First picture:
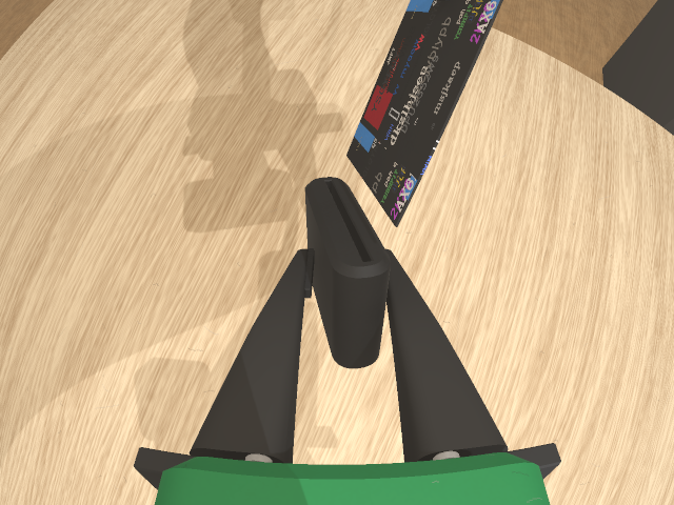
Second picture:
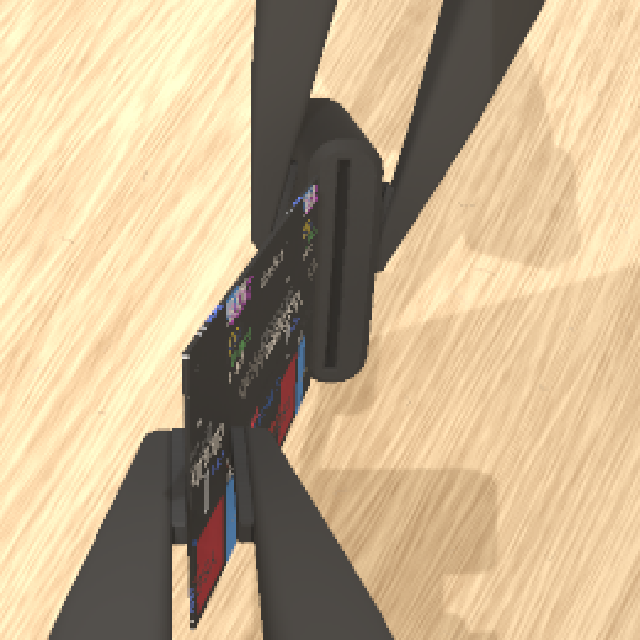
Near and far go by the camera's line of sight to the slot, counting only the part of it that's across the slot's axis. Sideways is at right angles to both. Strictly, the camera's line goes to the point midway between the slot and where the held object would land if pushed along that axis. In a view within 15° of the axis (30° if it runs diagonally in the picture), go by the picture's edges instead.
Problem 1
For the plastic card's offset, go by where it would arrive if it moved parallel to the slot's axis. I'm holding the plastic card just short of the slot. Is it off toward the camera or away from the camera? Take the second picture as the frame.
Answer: It's off toward the camera.

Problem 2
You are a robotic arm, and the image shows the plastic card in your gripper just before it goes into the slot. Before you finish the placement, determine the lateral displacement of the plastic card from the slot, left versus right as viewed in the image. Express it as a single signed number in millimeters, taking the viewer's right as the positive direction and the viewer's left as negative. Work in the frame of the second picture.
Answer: -7 mm

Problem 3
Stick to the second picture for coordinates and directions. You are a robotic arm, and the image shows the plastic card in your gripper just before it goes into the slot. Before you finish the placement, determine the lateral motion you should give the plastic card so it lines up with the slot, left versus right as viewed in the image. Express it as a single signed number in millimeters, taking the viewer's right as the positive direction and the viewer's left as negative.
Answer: +7 mm

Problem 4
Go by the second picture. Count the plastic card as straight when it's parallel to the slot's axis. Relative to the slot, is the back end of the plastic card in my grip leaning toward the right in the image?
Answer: No
